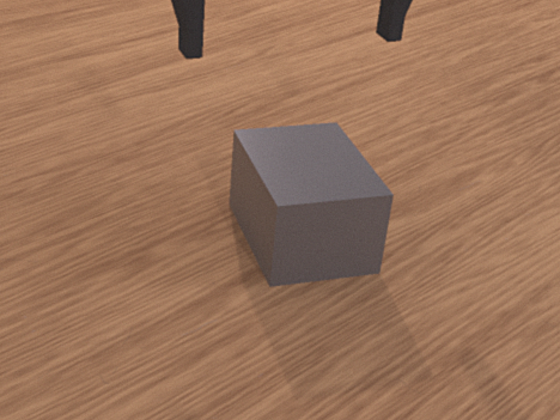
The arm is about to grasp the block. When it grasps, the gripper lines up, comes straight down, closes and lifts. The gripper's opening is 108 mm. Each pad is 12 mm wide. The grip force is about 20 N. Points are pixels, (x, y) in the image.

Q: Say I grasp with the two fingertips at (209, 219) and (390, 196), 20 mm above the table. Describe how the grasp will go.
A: It's held firmly, and lifts cleanly.
